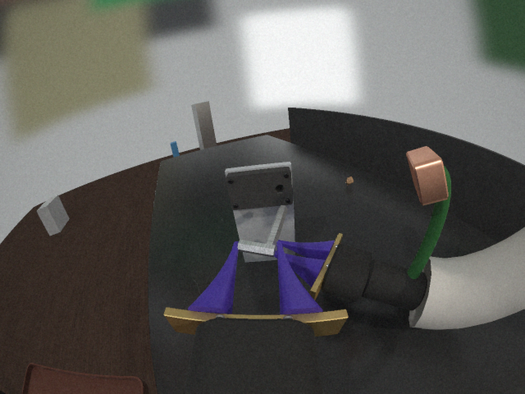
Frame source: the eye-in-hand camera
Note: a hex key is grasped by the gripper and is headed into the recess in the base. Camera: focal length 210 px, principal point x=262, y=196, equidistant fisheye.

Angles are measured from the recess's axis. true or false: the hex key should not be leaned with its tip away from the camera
true
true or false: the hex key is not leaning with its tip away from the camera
false
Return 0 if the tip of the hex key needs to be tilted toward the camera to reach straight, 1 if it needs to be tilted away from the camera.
0
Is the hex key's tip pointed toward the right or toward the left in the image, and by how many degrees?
Toward the right, 14°
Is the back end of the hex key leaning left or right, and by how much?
Left, 14°
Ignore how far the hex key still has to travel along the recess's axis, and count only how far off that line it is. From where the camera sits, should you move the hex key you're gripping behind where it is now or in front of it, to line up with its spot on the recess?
In front
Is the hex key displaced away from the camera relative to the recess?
Yes
